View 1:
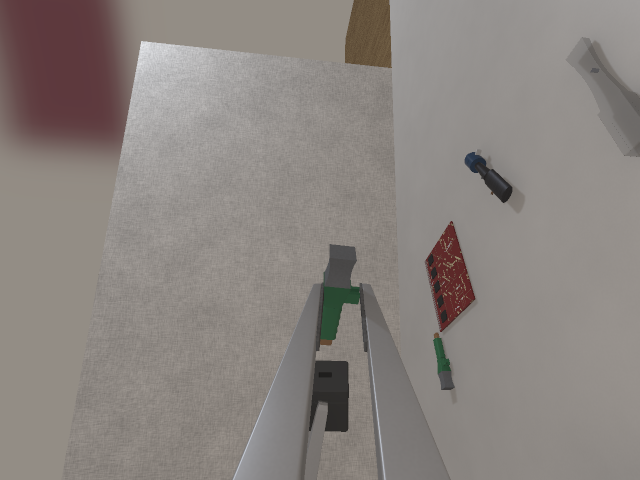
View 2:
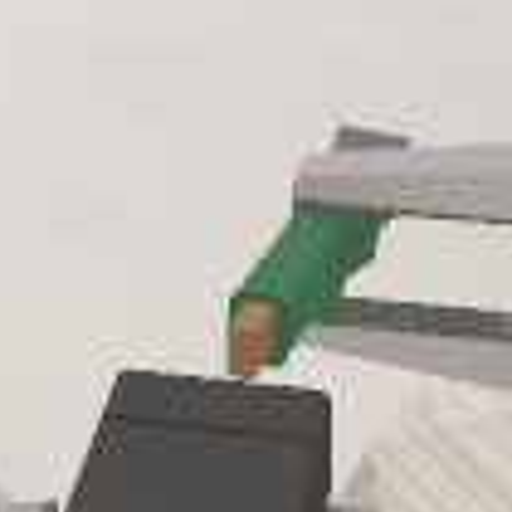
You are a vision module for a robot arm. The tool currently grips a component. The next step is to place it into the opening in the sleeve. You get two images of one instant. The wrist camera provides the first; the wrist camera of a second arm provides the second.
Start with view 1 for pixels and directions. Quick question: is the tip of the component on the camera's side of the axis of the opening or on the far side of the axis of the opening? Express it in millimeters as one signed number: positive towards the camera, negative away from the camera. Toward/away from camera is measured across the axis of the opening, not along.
-1.6
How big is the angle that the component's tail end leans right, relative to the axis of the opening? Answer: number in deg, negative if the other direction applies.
8
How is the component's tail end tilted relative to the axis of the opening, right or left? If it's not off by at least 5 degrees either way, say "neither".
Right
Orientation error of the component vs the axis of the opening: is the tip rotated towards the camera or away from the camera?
Away
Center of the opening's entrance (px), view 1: [325, 374]
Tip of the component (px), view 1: [324, 342]
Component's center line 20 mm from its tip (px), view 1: [332, 306]
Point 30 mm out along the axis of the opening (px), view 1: [324, 316]
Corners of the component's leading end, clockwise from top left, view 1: [318, 339], [331, 340], [331, 345], [318, 344]
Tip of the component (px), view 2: [241, 354]
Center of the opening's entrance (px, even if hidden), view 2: [225, 472]
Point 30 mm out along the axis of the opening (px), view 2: [285, 265]
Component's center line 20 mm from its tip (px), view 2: [304, 262]
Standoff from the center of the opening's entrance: 15.8 mm
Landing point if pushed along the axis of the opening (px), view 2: [205, 470]
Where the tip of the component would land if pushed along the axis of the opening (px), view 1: [325, 371]
